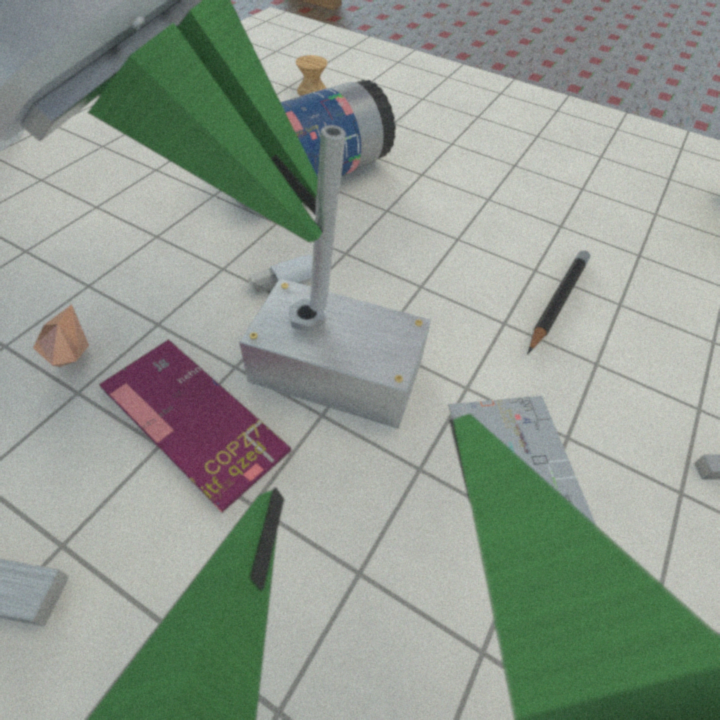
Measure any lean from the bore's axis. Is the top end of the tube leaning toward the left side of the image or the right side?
Right side
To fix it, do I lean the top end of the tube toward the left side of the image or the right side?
Left side
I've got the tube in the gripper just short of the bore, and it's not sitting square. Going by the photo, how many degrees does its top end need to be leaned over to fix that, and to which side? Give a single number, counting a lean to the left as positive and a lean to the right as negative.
4°
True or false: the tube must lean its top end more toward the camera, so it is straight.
False
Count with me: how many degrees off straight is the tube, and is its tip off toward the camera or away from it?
2 degrees, away from the camera.
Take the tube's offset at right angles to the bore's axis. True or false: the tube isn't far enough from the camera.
True
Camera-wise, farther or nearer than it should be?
Nearer
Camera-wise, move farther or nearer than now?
Farther
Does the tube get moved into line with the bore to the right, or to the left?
left
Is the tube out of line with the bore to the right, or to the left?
right
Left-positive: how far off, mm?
-5.8 mm
